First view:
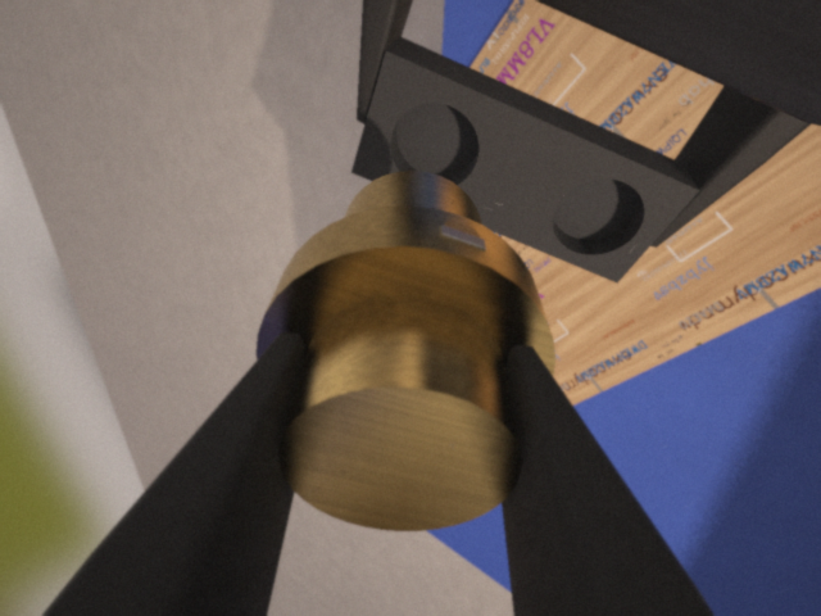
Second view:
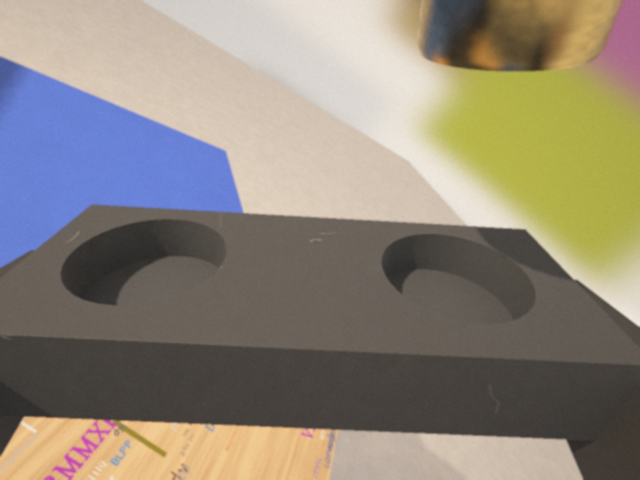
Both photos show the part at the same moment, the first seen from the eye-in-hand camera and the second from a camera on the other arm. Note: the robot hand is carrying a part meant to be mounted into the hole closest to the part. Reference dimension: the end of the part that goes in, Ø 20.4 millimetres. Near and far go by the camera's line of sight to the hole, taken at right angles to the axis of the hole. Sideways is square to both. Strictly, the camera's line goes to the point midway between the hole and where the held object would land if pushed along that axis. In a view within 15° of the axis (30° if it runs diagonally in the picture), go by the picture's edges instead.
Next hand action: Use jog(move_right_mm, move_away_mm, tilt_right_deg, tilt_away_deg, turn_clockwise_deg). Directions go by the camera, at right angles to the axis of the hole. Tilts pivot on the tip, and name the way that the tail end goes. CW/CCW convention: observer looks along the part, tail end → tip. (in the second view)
jog(2.3, -2.5, 3, 9, 0)
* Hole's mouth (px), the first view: (434, 149)
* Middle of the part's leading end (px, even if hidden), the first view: (413, 220)
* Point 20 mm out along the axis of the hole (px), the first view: (421, 183)
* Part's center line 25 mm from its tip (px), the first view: (409, 286)
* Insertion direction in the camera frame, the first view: [0.18, -0.65, 0.74]
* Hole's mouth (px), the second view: (454, 271)
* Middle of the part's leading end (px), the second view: (502, 51)
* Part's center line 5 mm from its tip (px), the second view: (513, 2)
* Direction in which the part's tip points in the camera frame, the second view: [0.06, 0.79, 0.61]
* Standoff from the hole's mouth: 31 mm
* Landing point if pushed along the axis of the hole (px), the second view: (442, 259)
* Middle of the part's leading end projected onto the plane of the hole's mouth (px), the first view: (433, 161)
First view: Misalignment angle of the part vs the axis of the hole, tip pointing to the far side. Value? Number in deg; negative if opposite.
6
